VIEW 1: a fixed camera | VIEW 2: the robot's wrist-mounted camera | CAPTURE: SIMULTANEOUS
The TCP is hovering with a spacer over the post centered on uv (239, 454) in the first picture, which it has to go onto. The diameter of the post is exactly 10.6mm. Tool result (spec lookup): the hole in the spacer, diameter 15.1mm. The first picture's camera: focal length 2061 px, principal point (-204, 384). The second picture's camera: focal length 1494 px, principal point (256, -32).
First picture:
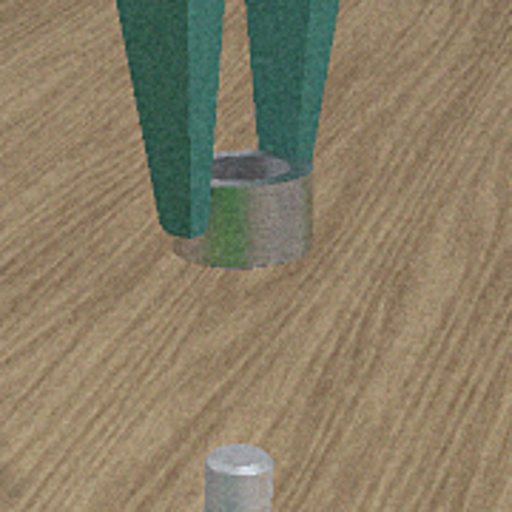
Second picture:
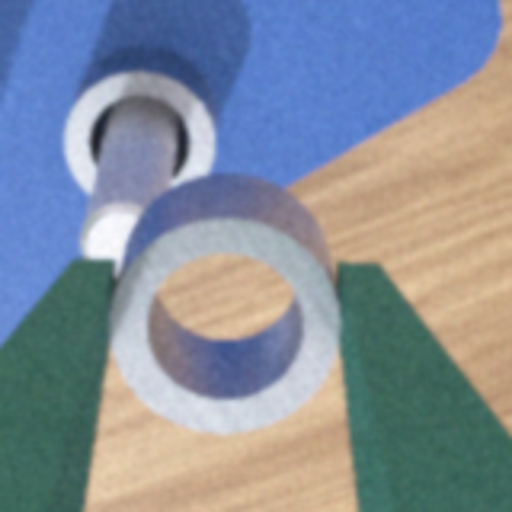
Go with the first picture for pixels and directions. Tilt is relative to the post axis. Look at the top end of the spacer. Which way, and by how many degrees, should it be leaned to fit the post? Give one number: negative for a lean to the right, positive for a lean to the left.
-2°
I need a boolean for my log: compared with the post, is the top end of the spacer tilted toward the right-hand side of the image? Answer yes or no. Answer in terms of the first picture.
no
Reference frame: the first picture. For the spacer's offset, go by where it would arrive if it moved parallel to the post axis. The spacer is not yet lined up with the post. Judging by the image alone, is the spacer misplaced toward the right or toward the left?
Toward the left
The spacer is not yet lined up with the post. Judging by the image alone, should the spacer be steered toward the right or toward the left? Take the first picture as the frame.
Toward the right
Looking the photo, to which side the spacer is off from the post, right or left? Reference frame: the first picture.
Left
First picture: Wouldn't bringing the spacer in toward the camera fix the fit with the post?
Yes
